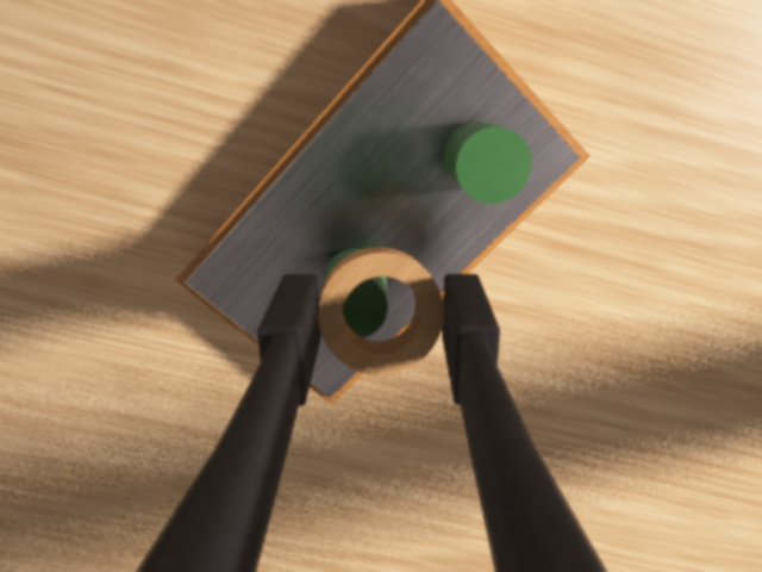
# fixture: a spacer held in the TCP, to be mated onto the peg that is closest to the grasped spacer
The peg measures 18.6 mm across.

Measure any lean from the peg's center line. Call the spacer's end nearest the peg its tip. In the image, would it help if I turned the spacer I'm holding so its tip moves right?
Yes
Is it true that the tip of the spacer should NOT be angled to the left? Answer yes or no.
yes
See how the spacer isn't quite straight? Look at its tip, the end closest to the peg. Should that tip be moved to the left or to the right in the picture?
Right
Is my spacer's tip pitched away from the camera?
Yes.
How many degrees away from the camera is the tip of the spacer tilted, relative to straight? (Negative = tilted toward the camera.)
9°
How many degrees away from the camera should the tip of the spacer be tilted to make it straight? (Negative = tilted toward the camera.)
-9°
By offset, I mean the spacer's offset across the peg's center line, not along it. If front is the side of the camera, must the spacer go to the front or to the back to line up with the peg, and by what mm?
To the back, 2.1 mm.
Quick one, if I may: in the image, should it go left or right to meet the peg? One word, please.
left
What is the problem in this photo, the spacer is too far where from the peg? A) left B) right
B
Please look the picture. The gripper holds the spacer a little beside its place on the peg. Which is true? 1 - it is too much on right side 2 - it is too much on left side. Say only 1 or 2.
1
